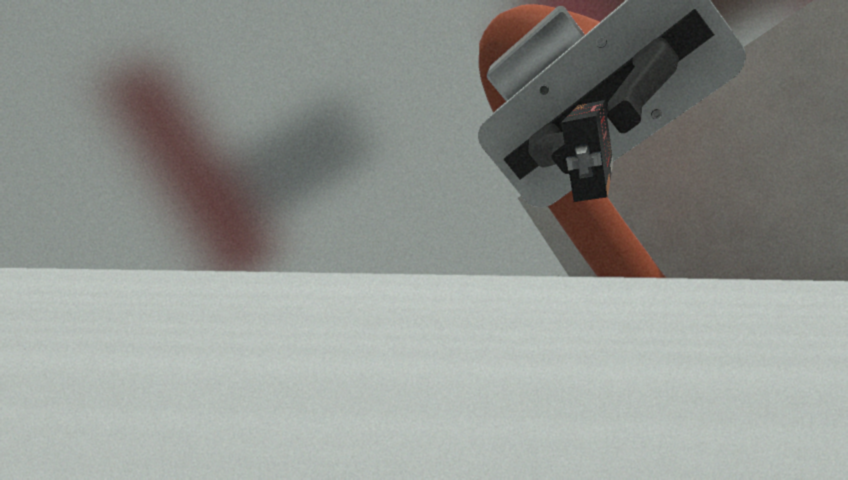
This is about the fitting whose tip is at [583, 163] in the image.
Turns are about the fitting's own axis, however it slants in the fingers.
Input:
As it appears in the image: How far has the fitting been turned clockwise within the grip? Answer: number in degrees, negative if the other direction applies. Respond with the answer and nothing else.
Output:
27.5
